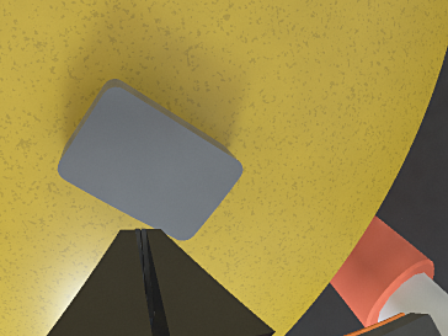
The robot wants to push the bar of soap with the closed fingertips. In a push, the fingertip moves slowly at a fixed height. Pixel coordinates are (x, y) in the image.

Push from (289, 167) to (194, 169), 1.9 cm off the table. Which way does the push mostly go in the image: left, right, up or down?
left

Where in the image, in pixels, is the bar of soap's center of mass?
(150, 162)

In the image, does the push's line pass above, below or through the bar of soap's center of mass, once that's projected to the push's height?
Through it

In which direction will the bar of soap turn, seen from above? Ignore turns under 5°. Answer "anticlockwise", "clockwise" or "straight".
straight
